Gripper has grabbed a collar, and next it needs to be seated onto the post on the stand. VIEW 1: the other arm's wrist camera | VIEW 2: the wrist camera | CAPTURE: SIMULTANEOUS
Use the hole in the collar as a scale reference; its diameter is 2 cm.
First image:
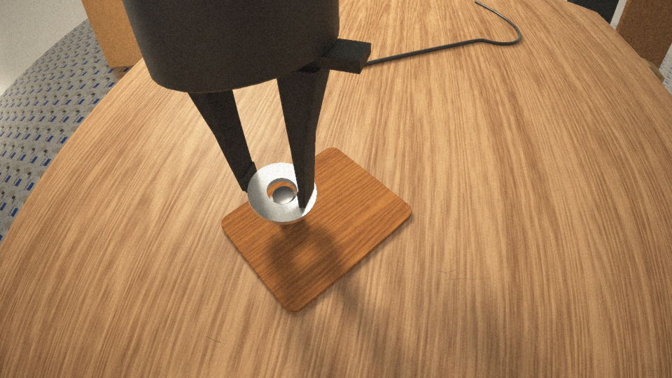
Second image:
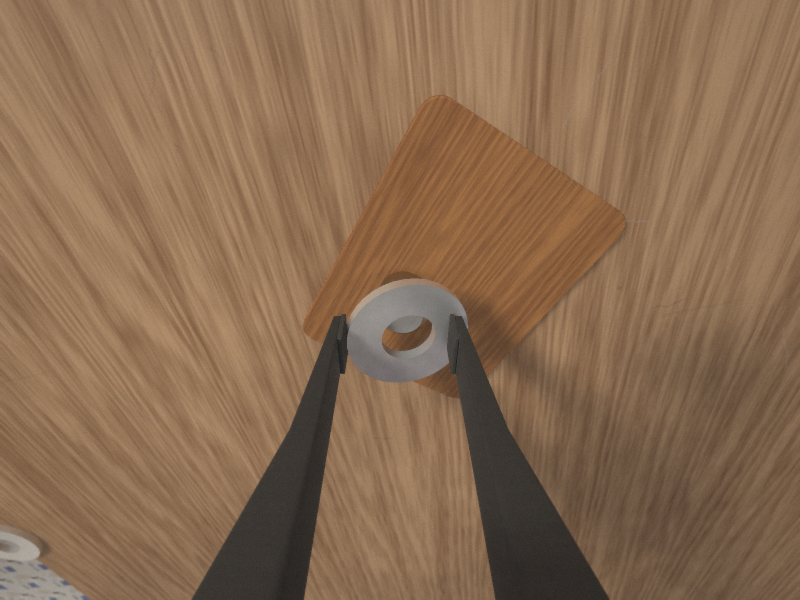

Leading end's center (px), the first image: [281, 194]
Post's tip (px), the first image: [283, 194]
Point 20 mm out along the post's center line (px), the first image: [278, 175]
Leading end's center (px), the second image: [406, 330]
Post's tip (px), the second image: [403, 317]
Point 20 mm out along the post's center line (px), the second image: [404, 352]
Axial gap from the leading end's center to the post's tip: 4 mm
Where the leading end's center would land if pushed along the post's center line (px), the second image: [405, 323]
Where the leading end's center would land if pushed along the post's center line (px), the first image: [282, 198]
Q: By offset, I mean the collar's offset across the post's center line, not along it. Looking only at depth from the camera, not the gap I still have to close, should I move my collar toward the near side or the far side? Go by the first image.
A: Toward the far side.
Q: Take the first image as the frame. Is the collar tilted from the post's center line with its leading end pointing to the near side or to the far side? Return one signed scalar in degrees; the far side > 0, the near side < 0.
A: 7
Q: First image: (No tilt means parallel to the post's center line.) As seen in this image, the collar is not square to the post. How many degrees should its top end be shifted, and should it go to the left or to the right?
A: 9 degrees, to the left
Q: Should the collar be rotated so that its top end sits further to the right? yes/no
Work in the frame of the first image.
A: no
